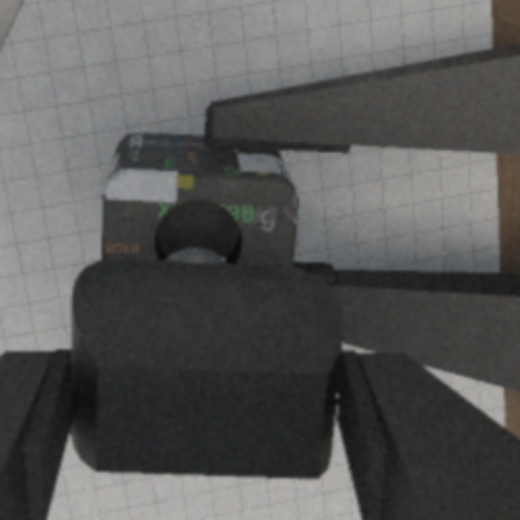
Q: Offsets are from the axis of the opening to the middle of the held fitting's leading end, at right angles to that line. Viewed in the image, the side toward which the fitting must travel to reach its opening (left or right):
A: Right

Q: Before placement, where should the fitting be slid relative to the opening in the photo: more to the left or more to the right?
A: It should be slid more to the right.

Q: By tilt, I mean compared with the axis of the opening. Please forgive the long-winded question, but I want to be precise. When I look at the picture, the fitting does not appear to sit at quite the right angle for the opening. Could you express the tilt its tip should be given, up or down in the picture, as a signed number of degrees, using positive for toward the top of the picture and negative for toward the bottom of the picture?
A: +2°

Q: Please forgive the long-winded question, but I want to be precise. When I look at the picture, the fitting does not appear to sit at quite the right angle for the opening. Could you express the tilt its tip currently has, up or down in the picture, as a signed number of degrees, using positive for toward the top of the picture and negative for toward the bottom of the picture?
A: -2°

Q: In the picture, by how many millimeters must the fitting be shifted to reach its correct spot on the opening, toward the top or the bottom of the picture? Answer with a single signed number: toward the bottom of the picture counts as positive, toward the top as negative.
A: -2 mm

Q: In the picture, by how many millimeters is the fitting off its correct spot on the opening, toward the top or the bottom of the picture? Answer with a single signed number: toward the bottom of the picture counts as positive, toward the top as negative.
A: +2 mm

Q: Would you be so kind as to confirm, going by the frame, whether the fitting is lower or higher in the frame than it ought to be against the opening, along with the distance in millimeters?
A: Lower, 2 mm
